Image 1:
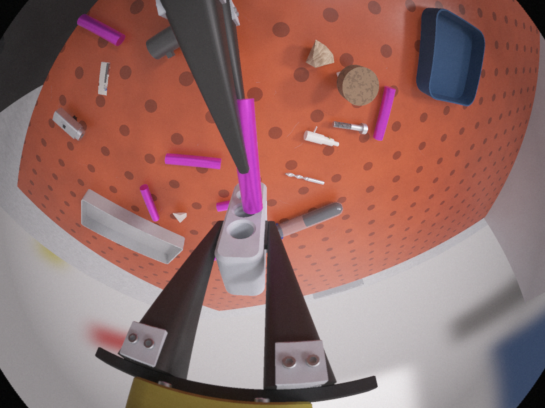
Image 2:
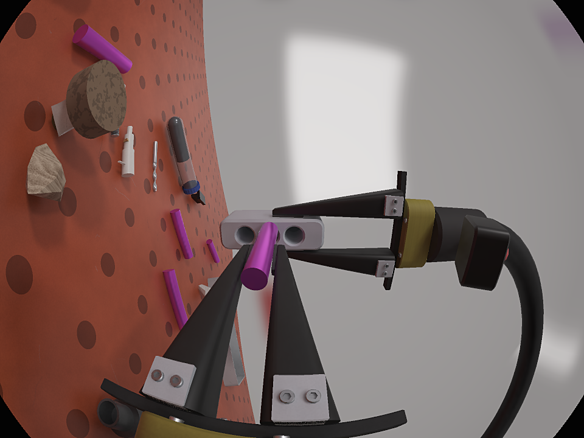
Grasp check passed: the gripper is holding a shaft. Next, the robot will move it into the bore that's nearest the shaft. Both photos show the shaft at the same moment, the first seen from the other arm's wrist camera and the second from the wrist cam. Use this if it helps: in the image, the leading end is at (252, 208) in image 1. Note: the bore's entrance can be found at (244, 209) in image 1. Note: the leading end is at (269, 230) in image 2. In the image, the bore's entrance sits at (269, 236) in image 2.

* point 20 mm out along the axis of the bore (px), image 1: (242, 186)
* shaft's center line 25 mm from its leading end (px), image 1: (249, 177)
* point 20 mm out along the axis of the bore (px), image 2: (266, 244)
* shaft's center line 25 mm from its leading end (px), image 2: (265, 241)
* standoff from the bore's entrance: 1.8 mm
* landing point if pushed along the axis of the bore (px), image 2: (269, 229)
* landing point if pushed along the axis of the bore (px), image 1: (253, 209)
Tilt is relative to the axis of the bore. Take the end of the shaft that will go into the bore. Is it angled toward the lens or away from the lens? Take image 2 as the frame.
Toward the lens
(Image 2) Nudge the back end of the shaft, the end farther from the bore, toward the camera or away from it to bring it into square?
Toward the camera
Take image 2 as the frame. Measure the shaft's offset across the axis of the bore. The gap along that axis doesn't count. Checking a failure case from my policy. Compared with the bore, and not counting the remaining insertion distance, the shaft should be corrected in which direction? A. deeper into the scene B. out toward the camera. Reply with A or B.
A
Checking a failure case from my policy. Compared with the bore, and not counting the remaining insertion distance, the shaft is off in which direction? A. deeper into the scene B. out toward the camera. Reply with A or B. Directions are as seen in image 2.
B
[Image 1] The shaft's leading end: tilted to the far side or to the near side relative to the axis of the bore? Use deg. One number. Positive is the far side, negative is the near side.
-1
